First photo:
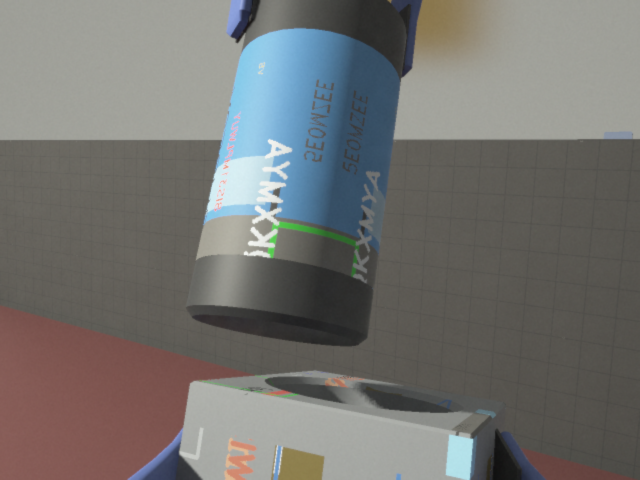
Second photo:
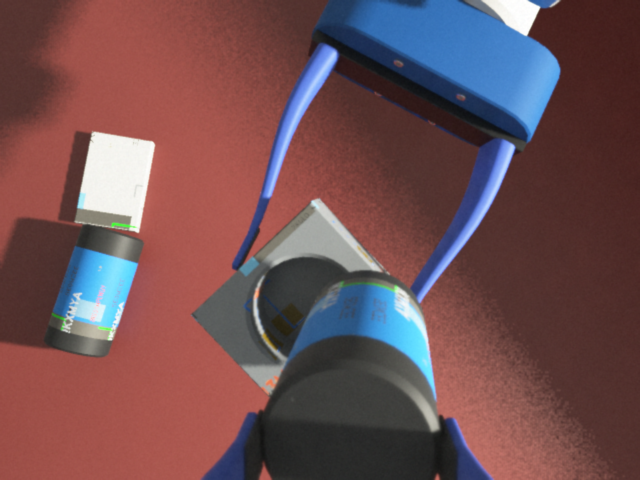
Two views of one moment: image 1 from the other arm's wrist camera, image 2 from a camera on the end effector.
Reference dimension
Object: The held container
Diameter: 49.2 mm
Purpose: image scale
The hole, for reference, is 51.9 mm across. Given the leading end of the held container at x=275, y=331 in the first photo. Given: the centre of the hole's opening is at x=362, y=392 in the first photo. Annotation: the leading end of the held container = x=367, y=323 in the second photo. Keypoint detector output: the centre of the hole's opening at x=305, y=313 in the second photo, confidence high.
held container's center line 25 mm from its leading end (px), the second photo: x=363, y=345
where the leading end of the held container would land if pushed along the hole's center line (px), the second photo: x=366, y=316
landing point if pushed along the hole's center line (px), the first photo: x=268, y=384
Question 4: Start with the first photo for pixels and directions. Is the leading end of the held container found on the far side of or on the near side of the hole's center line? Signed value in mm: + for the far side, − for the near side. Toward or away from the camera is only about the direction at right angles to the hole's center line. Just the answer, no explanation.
-10.6
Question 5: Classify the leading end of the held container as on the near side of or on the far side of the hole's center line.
near side
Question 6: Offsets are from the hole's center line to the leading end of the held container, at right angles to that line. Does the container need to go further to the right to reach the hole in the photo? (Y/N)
Y
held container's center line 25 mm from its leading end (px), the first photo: x=291, y=243
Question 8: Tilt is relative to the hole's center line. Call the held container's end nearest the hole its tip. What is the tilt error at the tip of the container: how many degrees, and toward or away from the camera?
7.3° toward the camera
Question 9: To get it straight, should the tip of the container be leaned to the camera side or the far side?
Lean it 7.3° to the far side.
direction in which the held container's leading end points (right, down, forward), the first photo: [-0.15, 0.95, -0.26]
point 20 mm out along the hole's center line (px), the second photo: x=301, y=323
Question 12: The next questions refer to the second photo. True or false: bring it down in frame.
False
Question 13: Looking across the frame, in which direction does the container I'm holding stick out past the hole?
To the right.
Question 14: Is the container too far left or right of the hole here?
right
